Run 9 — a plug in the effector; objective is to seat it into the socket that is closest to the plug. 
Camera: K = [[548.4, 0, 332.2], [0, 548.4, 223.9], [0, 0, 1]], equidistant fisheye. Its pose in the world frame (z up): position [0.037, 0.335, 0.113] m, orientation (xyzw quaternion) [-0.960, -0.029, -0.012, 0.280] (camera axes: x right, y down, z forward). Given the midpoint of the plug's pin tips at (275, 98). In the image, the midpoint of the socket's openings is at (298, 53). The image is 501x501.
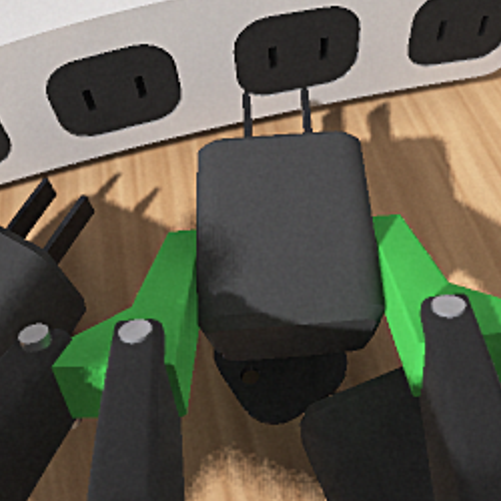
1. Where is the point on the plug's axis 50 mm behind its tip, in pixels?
(291, 318)
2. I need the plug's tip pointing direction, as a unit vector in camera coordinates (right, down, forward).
[-0.11, -0.90, 0.43]
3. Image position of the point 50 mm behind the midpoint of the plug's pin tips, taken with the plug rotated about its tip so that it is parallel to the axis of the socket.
(348, 296)
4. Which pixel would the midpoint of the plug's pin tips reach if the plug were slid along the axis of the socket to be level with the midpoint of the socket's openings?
(262, 61)
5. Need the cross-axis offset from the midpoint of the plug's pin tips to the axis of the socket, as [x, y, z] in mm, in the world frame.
[8.4, 3.2, 0.5]
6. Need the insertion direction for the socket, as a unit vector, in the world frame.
[-0.35, 0.94, 0.00]
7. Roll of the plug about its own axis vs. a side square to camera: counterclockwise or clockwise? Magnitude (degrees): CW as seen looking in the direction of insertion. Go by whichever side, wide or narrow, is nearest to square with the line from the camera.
0.0°
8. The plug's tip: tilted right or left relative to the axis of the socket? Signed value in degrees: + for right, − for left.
12.8
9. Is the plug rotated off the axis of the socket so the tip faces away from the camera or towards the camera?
towards
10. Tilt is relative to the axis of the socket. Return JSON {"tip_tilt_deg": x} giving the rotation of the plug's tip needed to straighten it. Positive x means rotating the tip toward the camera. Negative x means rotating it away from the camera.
{"tip_tilt_deg": -3.9}
